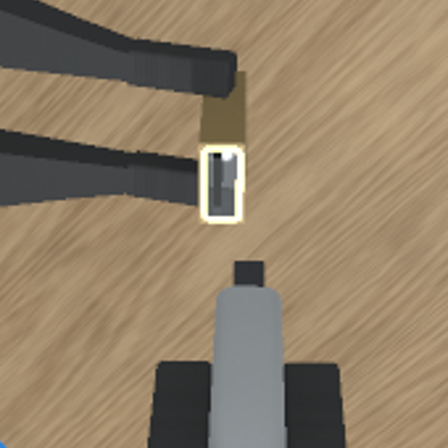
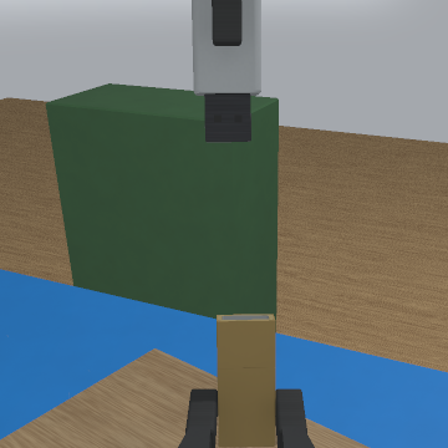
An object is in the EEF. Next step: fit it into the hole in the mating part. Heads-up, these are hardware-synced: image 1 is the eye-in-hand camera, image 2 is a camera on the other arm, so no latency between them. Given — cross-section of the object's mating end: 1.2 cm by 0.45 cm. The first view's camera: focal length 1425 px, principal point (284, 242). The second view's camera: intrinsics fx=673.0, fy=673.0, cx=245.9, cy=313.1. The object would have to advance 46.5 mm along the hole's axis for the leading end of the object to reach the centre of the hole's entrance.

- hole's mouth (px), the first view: (221, 184)
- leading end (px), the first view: (248, 295)
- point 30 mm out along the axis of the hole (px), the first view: (217, 265)
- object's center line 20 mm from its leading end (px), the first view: (248, 369)
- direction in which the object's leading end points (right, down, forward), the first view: [-0.02, -0.47, 0.88]
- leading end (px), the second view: (228, 141)
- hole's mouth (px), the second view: (245, 317)
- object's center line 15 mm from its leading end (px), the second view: (227, 82)
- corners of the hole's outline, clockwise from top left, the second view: (222, 315), (268, 315), (269, 319), (222, 320)
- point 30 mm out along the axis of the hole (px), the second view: (244, 206)
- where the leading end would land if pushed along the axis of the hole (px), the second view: (230, 313)
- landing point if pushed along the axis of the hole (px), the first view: (250, 164)
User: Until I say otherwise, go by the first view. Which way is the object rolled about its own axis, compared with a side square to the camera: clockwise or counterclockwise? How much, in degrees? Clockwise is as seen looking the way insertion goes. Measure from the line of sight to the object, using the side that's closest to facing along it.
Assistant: 0°
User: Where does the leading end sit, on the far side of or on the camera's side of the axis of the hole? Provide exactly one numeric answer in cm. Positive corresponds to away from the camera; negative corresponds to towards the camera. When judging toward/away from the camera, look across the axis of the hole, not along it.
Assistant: -0.41
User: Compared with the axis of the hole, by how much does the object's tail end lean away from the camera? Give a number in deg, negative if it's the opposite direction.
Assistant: 0
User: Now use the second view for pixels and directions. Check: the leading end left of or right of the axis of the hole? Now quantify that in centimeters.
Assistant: 0.41 cm left
